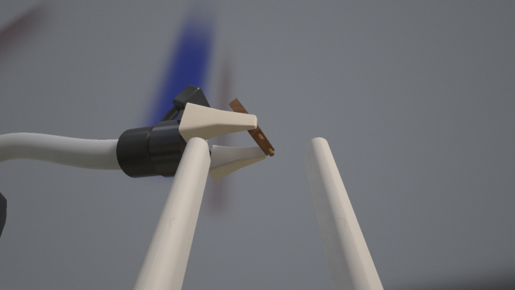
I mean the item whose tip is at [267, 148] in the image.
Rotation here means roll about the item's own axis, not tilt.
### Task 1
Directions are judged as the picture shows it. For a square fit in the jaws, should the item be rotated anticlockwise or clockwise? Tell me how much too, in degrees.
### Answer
11 degrees clockwise
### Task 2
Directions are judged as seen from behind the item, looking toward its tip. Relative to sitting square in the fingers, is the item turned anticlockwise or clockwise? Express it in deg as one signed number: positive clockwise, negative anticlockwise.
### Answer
11
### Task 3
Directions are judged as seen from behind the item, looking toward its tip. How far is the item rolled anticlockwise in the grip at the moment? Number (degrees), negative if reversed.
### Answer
-11
